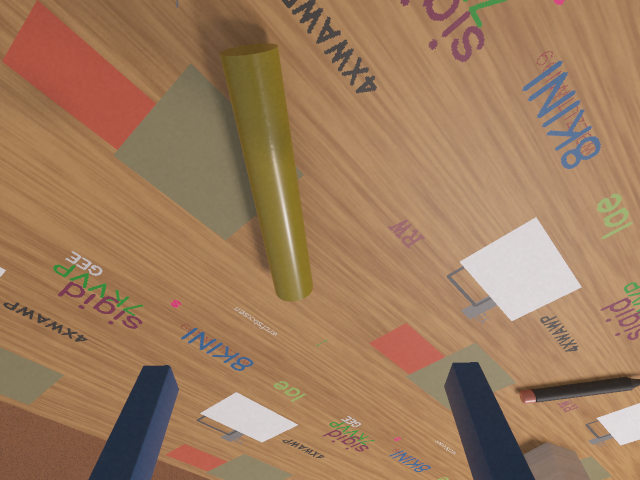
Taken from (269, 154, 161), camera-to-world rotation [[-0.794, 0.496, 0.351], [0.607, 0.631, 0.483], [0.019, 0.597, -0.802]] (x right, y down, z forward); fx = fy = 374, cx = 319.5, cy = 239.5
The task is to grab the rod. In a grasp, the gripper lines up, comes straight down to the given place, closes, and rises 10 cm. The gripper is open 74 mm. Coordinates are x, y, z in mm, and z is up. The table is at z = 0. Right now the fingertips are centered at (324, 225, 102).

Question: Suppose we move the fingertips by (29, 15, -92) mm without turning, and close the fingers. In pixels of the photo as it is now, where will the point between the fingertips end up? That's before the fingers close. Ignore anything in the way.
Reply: (285, 251)

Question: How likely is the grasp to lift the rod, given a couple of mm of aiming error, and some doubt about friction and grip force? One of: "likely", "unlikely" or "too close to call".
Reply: likely
